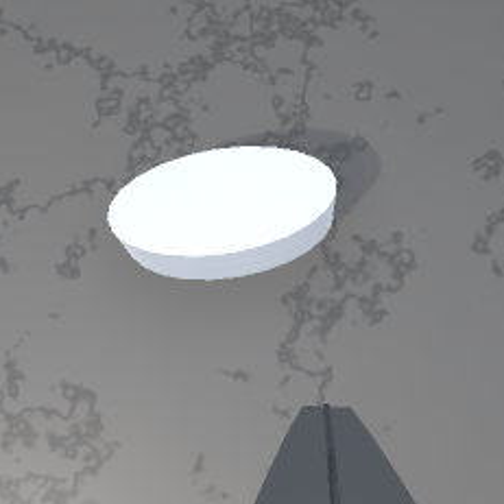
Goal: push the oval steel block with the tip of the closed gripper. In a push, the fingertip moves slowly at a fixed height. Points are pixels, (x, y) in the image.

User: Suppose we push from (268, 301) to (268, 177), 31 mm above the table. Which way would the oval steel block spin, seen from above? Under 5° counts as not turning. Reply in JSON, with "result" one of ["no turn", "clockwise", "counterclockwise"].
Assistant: {"result": "counterclockwise"}

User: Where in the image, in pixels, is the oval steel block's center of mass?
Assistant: (227, 215)

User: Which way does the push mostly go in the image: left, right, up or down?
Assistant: up
